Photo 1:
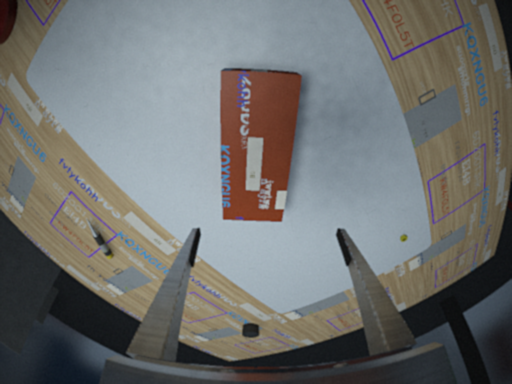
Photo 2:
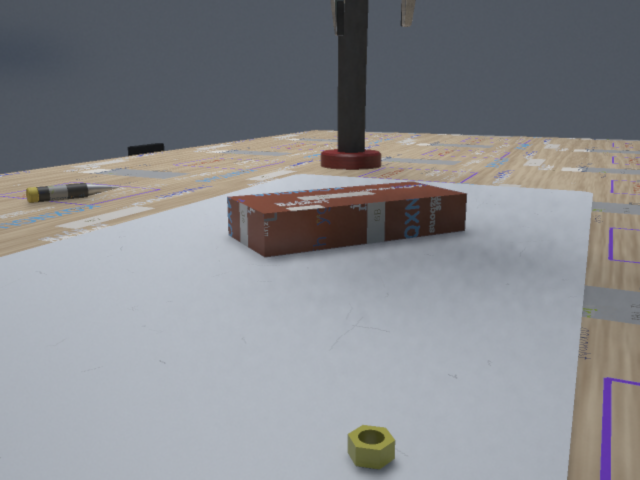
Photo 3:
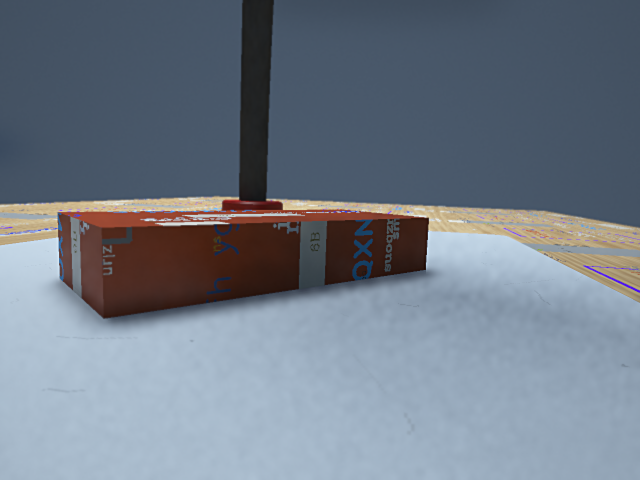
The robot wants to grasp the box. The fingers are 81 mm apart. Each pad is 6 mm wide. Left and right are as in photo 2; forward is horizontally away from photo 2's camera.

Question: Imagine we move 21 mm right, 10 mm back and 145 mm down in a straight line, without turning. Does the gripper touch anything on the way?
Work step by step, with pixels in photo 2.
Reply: Path of the gripper's tip: [369, 31] to [394, 228]
Height above the table: 151 mm to 6 mm
After 123 mm, a finger hits the box at [363, 189].
Answer: Yes
